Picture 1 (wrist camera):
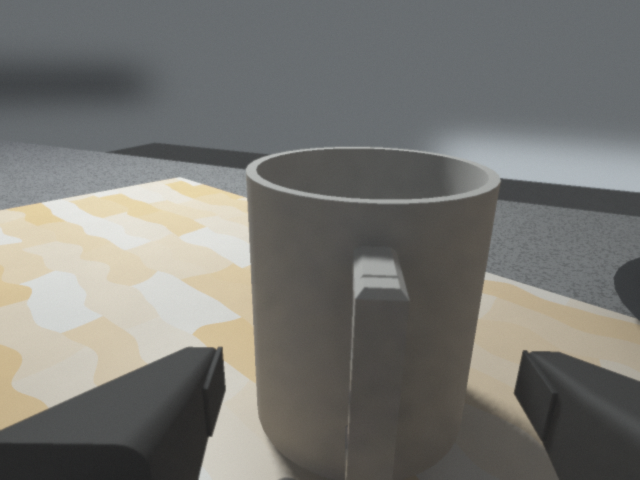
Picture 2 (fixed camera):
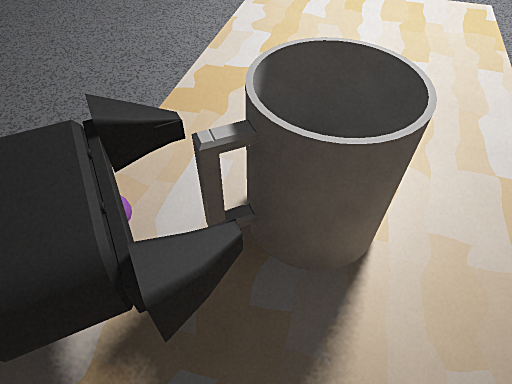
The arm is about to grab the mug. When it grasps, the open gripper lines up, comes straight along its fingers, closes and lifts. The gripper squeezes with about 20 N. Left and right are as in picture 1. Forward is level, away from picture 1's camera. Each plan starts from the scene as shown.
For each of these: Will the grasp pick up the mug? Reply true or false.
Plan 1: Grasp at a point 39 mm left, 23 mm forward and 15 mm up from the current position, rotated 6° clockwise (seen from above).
false
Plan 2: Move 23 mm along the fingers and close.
true
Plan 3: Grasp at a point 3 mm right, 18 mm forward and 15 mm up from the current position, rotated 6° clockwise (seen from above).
true
